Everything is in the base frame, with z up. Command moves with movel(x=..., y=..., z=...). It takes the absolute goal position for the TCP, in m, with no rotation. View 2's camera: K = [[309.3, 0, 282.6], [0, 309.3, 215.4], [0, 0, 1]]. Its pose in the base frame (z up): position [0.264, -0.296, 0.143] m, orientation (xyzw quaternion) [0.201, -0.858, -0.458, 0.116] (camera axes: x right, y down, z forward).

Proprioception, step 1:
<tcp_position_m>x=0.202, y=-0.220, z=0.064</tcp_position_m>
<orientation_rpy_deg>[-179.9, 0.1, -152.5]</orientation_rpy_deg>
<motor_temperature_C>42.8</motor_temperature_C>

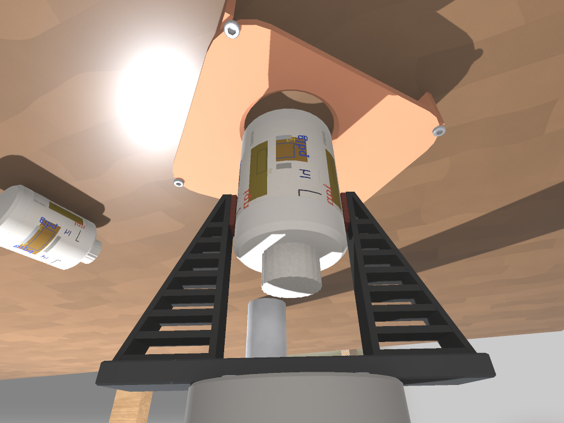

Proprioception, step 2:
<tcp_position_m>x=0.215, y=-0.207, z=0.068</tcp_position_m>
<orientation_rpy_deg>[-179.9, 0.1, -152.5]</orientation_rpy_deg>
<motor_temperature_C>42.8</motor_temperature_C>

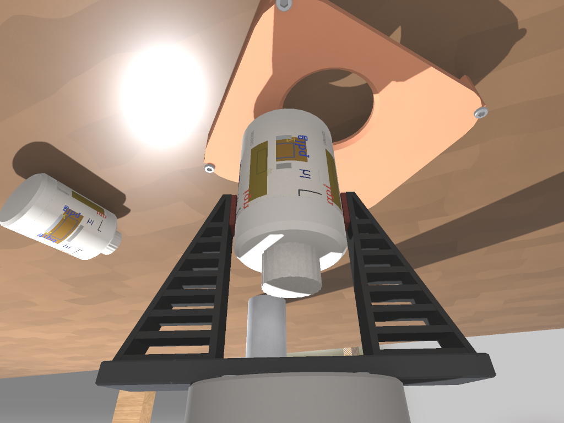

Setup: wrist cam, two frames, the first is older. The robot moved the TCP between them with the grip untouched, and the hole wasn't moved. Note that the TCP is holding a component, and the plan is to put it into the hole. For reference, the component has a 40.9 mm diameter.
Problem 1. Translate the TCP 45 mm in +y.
movel(x=0.215, y=-0.162, z=0.068)
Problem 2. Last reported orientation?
[-179.9, 0.1, -152.5]
